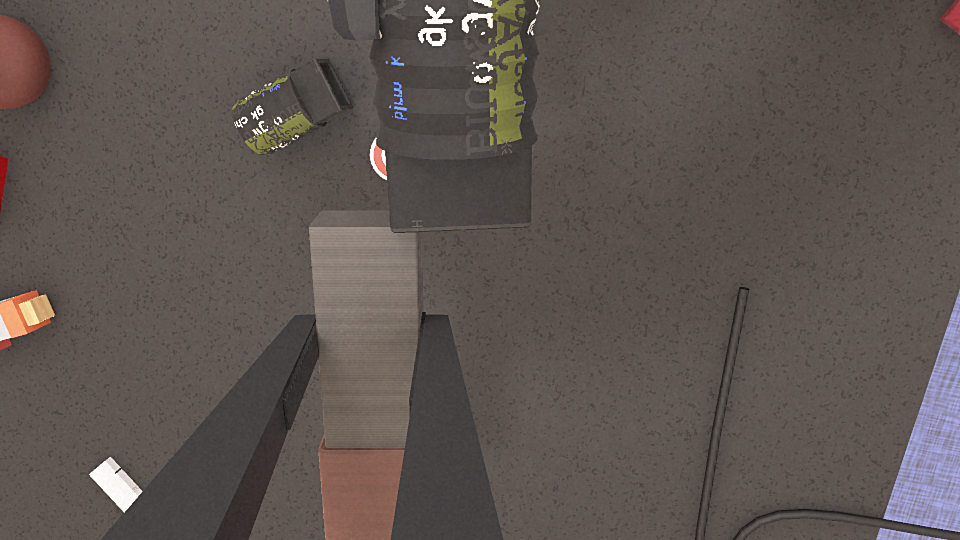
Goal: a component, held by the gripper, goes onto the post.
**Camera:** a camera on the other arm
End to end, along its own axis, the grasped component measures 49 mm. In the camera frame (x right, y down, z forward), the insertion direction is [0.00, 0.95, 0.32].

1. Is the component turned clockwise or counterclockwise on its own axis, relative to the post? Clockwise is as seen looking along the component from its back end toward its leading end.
Counterclockwise
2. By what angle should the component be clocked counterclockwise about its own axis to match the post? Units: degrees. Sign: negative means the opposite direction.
-4.2
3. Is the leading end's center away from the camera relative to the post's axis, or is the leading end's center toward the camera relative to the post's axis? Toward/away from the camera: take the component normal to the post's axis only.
Toward
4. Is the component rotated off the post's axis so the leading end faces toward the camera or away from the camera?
Away
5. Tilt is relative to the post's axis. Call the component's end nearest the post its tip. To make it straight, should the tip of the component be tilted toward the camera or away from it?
The tip should be tilted 4.9° toward the camera.
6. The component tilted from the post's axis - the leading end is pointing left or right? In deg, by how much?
Right, 1.4 degrees
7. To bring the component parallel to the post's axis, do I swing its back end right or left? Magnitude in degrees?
Right, 1.4 degrees
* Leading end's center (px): [459, 214]
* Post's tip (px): [366, 218]
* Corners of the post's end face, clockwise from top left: [320, 210], [421, 210], [416, 227], [308, 227]
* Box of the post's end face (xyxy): [308, 210, 421, 227]
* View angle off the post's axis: 75.1 degrees
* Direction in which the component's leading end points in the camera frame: [0.02, 0.91, 0.41]
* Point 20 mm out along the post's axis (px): [361, 114]
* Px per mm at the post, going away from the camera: 1.4
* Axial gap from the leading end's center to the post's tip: 1 mm
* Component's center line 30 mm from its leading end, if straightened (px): [457, 52]
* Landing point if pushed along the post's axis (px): [459, 220]
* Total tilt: 5.1 degrees
